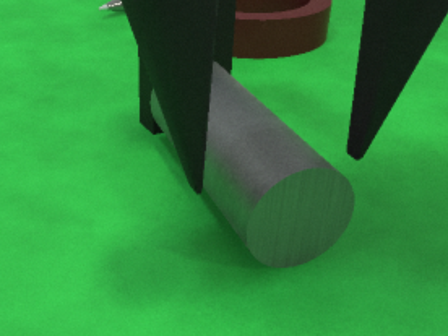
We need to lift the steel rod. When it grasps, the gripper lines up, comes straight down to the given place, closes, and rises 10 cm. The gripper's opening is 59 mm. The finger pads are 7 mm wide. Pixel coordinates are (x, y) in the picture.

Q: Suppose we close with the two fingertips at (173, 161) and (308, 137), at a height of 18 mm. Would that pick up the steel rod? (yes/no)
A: yes
